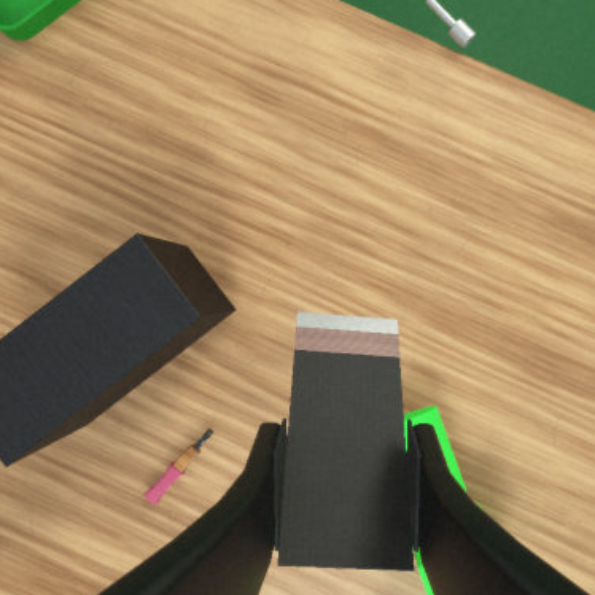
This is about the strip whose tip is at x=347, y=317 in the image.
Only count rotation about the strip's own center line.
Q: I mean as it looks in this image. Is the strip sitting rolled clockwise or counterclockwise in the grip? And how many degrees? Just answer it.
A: clockwise, 6.9°
